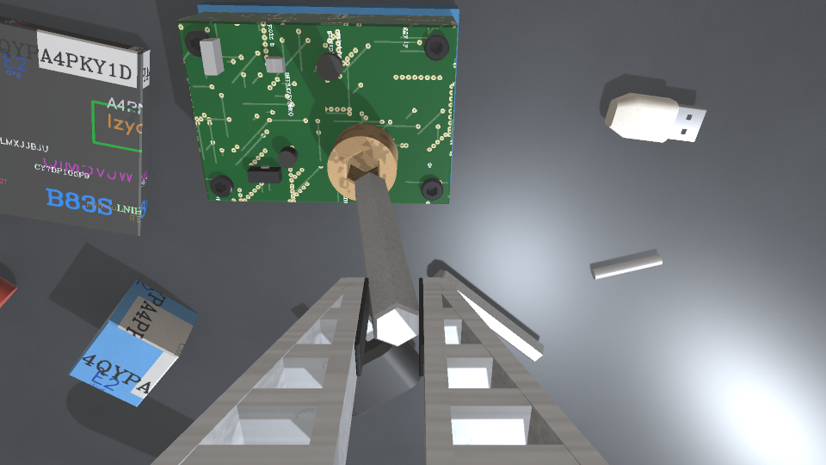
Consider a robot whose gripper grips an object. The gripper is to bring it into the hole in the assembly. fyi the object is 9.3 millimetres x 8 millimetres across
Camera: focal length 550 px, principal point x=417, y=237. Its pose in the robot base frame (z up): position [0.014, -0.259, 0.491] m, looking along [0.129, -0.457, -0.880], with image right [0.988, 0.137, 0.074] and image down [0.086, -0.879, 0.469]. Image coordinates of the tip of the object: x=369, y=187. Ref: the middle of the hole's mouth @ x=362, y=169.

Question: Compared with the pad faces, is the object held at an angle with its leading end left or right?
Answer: left

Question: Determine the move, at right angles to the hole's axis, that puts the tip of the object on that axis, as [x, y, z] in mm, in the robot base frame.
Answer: [-2.9, 1.9, -0.2]

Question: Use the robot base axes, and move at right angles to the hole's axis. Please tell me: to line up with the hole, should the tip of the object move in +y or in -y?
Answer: +y

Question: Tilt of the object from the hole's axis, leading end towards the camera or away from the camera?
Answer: away

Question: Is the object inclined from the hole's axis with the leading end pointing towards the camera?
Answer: no

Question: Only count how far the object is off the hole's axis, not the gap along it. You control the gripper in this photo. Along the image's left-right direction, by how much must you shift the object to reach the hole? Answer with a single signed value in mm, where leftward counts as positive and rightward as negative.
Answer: +3.1 mm

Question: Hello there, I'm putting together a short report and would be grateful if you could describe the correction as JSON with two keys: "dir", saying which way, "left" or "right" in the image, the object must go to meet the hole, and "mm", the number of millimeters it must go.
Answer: {"dir": "left", "mm": 3.1}

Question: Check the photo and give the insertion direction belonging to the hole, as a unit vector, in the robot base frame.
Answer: [0.07, 0.01, -1.00]

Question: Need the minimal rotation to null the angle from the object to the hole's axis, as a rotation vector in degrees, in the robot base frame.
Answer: [1, -9, 0]

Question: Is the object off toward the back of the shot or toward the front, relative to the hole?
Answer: Toward the back

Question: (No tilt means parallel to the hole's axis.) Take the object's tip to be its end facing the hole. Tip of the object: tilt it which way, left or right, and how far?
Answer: 8° to the right

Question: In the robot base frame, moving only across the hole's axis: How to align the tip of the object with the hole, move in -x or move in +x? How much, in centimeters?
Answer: -x, 0.29 cm
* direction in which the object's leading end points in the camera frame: [-0.15, -0.46, 0.87]
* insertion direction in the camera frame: [0.00, -0.47, 0.88]
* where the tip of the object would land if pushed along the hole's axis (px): x=371, y=177
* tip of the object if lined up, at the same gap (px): x=359, y=179
